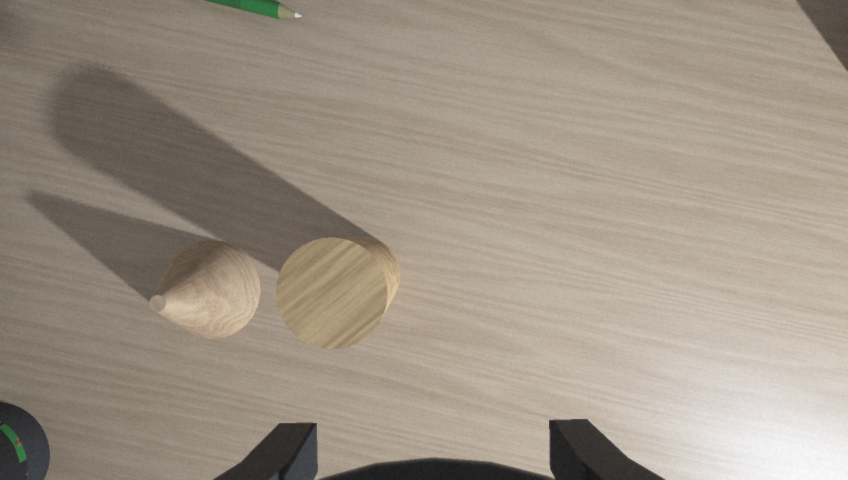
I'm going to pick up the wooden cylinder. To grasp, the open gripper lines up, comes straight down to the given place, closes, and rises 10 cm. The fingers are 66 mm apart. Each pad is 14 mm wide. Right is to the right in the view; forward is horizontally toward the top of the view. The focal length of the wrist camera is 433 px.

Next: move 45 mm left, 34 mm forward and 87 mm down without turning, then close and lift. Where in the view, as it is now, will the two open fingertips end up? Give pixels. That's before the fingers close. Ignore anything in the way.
(270, 288) and (406, 286)

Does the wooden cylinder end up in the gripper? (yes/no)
yes
